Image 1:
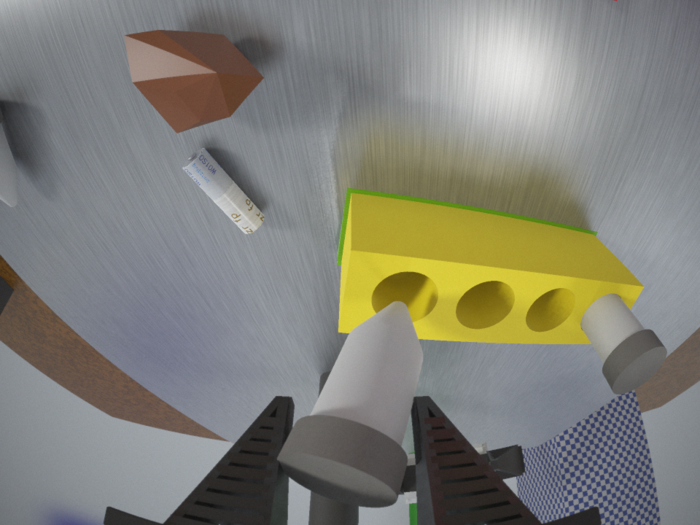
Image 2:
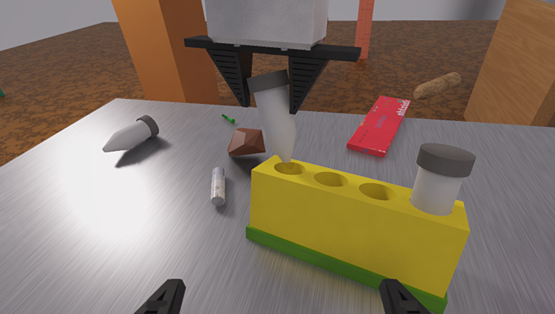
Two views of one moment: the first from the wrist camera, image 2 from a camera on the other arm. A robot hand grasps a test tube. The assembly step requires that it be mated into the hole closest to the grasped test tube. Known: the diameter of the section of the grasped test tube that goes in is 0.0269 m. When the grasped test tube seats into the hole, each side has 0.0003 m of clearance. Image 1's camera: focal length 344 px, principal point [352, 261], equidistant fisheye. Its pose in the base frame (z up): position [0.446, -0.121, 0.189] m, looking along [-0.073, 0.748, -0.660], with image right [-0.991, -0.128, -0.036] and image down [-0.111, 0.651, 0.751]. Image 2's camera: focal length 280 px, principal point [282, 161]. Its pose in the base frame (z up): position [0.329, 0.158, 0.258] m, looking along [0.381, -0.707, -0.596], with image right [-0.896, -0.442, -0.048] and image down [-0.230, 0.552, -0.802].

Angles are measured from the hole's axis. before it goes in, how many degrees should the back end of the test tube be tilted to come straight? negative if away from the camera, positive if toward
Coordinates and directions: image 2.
+5°

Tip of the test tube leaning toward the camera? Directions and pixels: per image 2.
Yes

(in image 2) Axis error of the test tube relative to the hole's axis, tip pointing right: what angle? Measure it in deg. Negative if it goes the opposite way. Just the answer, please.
17

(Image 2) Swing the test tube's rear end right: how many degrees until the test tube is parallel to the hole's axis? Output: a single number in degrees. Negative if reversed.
17

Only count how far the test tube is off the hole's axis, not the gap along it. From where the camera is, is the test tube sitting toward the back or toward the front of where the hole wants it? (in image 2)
back

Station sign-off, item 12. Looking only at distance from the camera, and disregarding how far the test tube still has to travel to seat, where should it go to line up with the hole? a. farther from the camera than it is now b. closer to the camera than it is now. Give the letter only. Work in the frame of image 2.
b
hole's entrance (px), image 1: [405, 299]
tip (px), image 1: [398, 307]
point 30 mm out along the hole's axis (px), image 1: [415, 355]
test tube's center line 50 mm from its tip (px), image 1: [362, 414]
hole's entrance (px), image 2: [289, 168]
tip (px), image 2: [286, 161]
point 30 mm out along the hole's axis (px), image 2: [292, 134]
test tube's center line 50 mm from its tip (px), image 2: [273, 103]
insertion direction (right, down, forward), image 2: [-0.07, 0.92, 0.38]
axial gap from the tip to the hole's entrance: 5.3 mm
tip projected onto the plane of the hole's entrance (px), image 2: [286, 167]
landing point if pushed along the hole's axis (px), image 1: [397, 299]

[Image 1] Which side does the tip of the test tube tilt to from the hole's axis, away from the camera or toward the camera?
away

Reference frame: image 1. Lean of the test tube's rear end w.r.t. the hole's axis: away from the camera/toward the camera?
toward
